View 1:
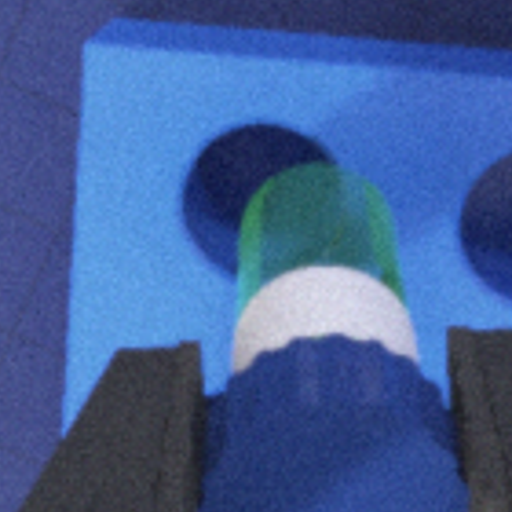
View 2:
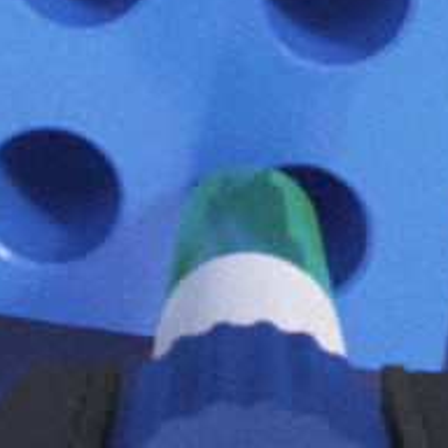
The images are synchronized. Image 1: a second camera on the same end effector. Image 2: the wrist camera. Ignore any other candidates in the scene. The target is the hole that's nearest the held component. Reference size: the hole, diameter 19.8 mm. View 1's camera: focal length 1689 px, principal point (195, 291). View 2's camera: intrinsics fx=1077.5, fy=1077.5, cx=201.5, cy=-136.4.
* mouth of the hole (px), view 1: (261, 203)
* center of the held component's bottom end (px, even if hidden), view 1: (317, 233)
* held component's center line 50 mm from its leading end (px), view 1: (328, 424)
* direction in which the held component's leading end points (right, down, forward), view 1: [0.05, -0.39, 0.92]
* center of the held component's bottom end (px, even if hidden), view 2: (247, 232)
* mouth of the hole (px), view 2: (296, 236)
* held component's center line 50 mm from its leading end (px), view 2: (249, 430)
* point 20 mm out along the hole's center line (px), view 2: (306, 319)
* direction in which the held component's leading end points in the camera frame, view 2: [0.04, 0.00, 1.00]
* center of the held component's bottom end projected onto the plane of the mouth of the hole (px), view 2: (247, 214)
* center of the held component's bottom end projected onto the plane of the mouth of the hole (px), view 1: (317, 225)
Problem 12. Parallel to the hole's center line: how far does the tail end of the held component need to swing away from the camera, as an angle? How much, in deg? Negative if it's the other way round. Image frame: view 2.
9
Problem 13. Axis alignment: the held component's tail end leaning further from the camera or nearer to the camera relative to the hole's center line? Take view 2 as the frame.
nearer
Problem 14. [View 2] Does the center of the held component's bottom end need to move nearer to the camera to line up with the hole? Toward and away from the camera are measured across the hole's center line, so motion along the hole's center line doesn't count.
no
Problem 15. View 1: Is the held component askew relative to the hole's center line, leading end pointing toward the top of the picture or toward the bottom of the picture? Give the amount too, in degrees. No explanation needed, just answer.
up, 9°
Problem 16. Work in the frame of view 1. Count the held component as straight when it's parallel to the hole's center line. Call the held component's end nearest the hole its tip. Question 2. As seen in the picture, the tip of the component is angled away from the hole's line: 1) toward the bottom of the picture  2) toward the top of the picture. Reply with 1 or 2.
2
